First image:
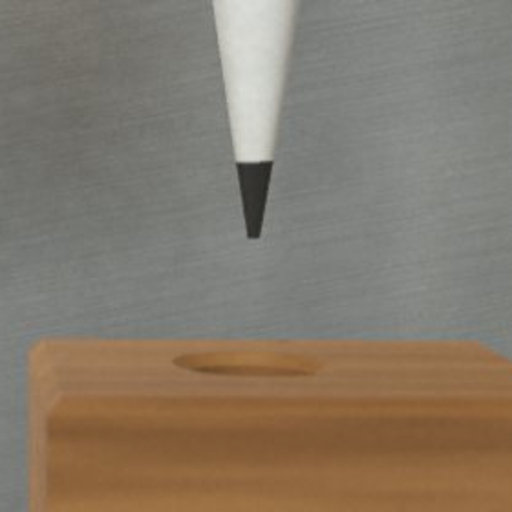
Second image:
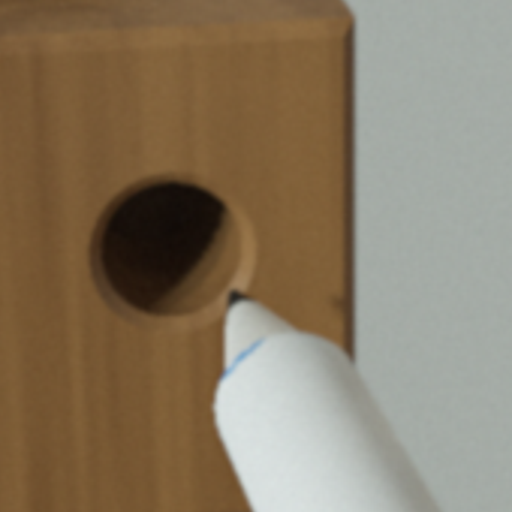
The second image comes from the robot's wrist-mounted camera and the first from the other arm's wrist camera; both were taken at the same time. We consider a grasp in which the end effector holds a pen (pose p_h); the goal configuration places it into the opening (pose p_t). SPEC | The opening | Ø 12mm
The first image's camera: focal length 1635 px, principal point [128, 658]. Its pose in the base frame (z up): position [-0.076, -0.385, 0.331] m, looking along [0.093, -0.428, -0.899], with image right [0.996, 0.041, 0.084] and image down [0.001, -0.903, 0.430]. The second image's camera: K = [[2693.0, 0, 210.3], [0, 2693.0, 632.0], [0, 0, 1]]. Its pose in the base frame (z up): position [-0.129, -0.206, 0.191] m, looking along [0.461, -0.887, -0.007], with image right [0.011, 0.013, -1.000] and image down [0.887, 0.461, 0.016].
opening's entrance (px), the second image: [172, 254]
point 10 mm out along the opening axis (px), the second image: [186, 293]
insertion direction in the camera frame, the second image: [-0.12, -0.45, 0.89]
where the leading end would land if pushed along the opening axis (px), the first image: [248, 356]

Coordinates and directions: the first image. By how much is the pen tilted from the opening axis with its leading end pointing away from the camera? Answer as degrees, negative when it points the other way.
-1
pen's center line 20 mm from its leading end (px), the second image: [276, 377]
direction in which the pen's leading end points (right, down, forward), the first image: [0.01, 0.95, 0.31]

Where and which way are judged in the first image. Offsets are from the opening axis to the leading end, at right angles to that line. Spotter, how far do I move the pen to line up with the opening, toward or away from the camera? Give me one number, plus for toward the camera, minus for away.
+3.8 mm

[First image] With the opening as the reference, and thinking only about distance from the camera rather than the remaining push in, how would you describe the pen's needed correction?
Closer to the camera
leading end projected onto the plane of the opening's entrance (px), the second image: [218, 254]
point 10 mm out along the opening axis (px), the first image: [258, 246]
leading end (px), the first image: [253, 237]
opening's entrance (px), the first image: [252, 363]
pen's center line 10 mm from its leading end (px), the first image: [255, 118]
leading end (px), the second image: [234, 295]

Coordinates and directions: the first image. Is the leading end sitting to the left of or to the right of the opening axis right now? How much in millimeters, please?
0.4 mm left

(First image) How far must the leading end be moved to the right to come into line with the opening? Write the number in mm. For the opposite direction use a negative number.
0.4

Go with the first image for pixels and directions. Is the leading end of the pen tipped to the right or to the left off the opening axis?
right

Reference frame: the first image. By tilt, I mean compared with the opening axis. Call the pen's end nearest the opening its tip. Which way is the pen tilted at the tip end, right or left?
Right

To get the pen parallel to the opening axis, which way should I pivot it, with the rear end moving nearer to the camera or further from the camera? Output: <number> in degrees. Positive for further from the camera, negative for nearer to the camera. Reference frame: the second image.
1

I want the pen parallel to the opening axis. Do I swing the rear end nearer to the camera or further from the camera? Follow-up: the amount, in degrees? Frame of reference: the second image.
1 degree further

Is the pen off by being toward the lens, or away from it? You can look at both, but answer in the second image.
Away from the lens, 1.4 mm.
